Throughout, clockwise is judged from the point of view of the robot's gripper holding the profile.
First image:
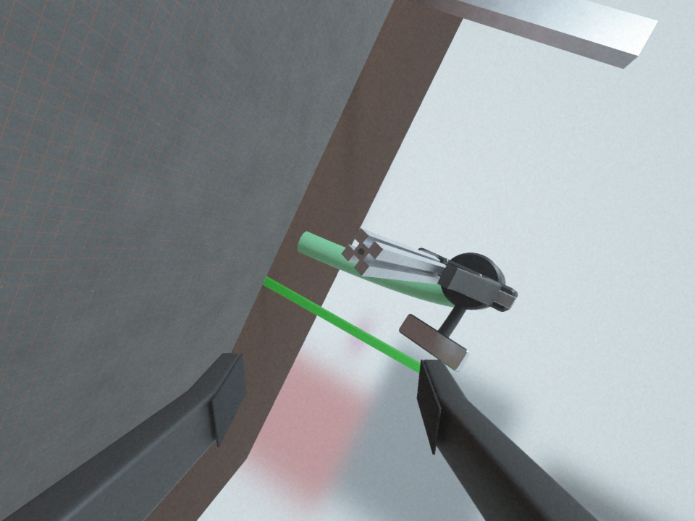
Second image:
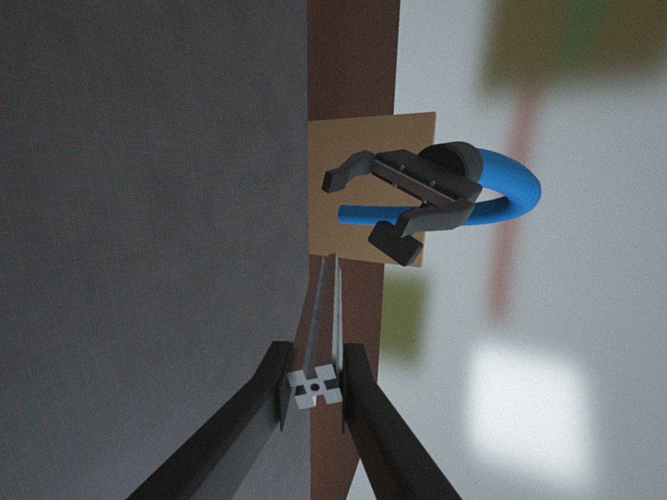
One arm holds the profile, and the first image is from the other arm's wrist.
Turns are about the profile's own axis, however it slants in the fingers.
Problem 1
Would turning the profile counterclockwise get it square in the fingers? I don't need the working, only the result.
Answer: No

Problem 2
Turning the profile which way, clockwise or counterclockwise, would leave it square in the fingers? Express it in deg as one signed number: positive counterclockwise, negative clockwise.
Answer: -16

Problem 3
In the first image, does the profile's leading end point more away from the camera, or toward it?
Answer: Toward
